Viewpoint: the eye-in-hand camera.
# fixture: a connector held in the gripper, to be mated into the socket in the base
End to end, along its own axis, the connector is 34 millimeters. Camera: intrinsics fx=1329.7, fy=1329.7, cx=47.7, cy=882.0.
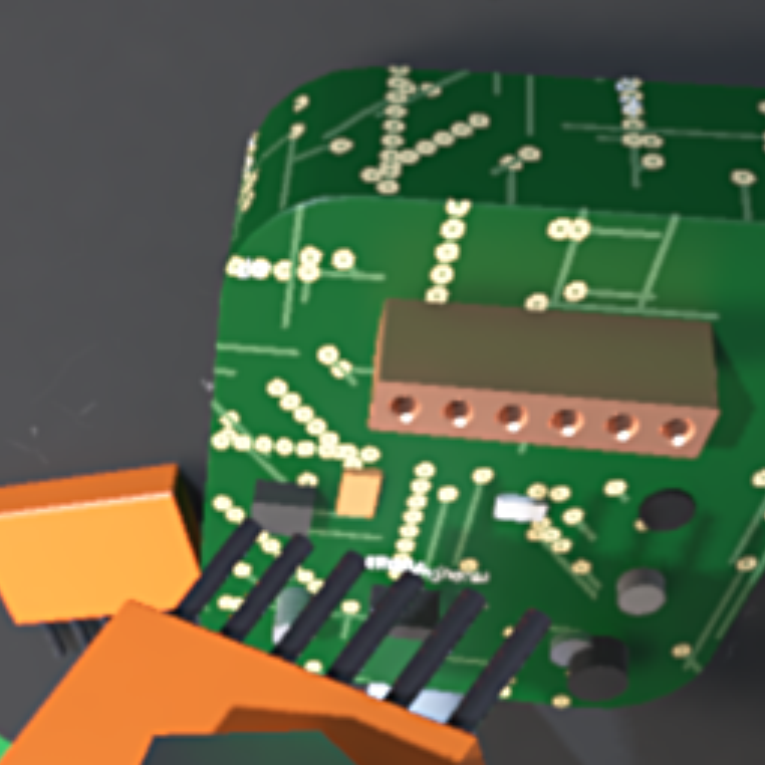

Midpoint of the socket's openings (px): (538, 419)
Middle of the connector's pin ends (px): (384, 568)
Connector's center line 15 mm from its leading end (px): (267, 723)
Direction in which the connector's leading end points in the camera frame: [0.60, -0.79, 0.14]
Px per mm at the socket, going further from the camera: 8.3
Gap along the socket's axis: 35.7 mm
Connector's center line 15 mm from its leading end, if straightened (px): (371, 731)
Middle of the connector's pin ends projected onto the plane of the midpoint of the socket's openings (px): (409, 260)

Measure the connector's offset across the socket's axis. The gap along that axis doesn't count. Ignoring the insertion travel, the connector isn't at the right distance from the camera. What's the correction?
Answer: Move it farther from the camera.

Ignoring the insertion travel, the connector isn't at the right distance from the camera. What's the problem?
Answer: It's too close to the camera.

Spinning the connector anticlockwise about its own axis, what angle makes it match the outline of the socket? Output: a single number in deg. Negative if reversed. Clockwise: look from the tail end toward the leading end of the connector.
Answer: -21

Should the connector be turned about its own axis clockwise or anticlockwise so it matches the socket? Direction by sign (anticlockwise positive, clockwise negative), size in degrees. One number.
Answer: -21

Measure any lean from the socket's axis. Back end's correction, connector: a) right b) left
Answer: a

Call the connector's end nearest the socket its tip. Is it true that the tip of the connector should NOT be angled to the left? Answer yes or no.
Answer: no

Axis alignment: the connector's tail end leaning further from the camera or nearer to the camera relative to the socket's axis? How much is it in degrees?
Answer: Further, 9°

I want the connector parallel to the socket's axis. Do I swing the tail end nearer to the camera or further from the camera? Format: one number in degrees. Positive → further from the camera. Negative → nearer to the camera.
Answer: -9
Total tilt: 32°
